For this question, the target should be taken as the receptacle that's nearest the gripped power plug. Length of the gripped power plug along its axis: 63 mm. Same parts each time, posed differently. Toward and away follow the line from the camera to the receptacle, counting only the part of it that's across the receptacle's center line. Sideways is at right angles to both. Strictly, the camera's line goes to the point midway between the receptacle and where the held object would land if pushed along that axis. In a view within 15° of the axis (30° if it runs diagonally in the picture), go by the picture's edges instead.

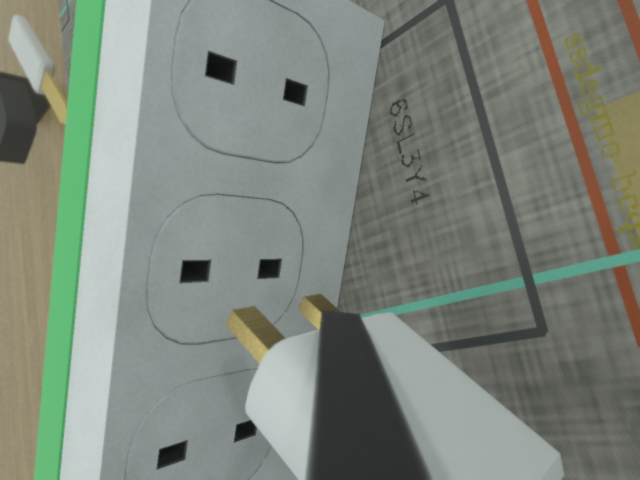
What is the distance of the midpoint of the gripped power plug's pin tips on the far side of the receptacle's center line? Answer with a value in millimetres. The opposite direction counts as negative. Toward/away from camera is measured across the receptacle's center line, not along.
4.8
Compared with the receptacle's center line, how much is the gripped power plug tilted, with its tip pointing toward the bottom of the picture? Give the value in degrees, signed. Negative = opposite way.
-18

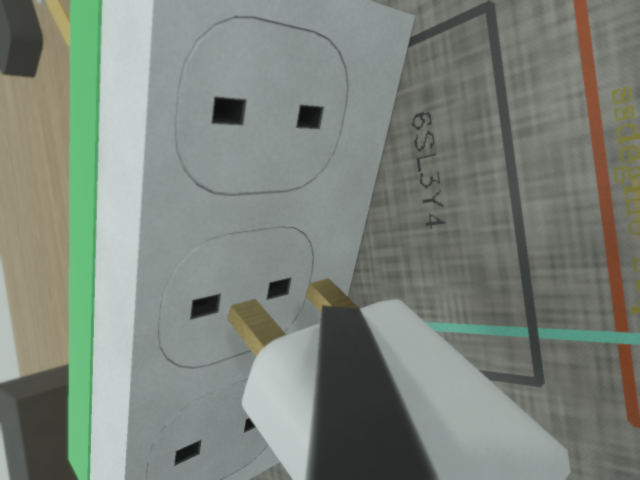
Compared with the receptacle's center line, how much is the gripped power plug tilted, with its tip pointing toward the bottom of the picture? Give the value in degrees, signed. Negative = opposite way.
-9

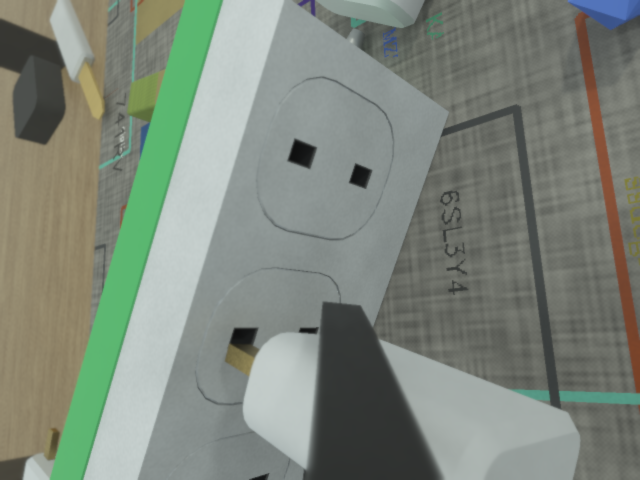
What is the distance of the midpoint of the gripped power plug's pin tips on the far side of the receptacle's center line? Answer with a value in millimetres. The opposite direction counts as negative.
-2.3
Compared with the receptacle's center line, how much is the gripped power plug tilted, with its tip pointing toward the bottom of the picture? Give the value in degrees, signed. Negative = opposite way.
6

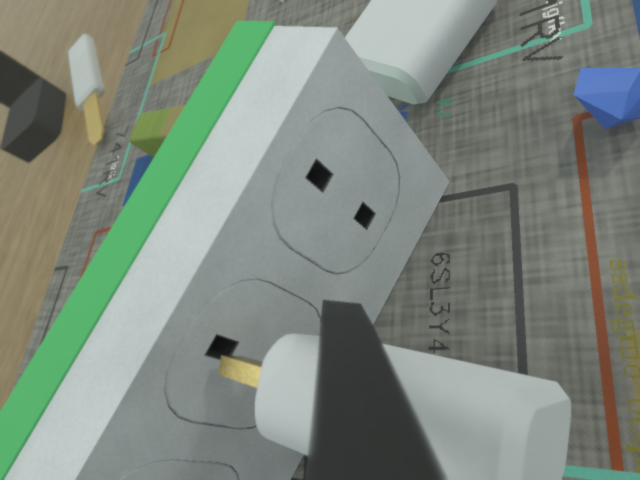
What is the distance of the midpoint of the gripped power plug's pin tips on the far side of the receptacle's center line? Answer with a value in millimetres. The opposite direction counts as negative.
0.2
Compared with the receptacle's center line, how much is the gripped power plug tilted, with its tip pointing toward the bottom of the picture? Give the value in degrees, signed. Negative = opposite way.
16

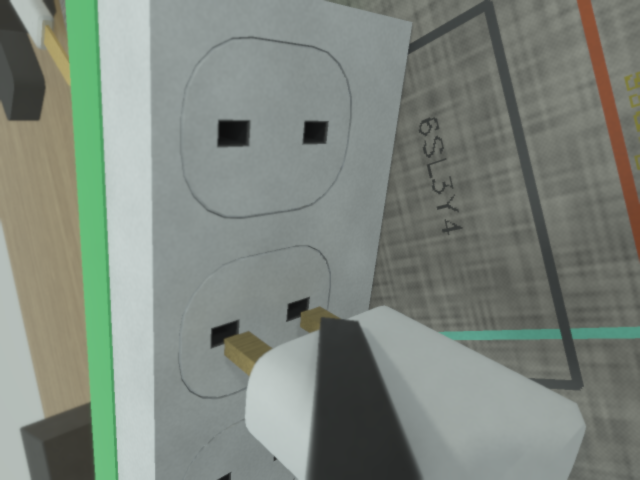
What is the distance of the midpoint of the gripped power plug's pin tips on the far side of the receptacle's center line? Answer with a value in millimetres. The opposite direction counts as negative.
0.0
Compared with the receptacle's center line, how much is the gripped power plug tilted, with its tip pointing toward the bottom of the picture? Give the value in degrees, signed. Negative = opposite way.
0

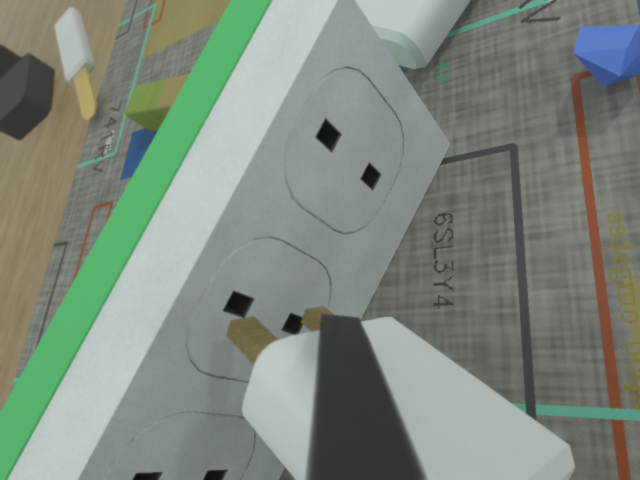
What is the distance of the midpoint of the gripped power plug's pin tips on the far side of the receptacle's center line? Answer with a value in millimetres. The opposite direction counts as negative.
-3.5
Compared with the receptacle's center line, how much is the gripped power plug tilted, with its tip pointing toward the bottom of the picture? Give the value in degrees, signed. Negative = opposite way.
-7

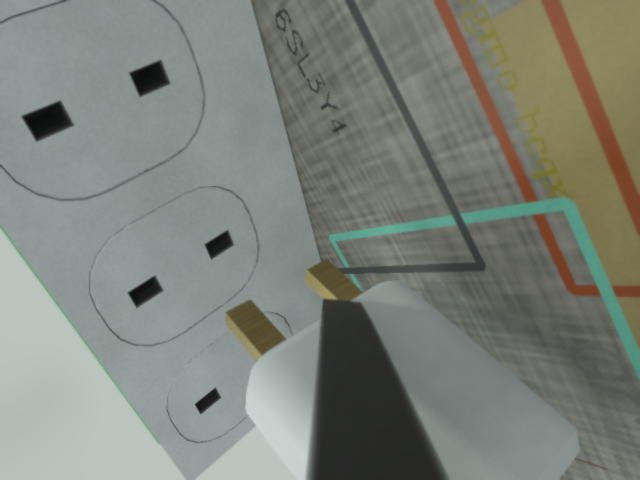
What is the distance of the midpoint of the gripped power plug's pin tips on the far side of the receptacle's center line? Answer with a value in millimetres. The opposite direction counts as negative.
4.4
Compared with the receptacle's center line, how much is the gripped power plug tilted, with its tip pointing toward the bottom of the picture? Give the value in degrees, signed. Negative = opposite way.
-10
